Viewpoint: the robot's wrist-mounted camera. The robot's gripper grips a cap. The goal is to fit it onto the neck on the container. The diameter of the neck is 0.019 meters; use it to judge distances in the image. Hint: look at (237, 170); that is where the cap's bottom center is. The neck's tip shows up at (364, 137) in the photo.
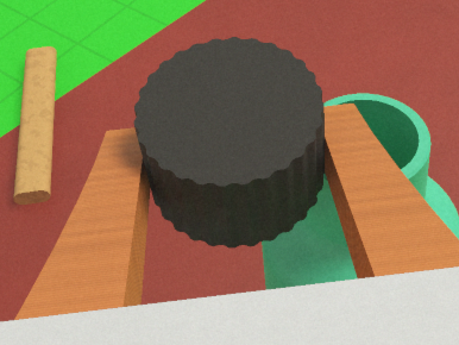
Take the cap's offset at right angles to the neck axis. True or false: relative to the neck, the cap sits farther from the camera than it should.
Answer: False
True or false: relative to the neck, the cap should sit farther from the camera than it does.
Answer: True
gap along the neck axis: 3.4 mm
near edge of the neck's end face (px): (370, 188)
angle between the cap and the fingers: 62°
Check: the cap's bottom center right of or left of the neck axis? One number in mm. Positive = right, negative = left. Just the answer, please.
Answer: -18.1
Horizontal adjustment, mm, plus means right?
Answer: 18.1 mm
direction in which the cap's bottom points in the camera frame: [0.06, 0.68, 0.73]
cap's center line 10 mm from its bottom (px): (231, 125)
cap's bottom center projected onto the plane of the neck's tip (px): (238, 186)
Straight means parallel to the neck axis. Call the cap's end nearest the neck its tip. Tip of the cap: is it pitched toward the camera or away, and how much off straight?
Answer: Away, 6°
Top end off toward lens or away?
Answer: toward
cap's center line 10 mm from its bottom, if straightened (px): (231, 119)
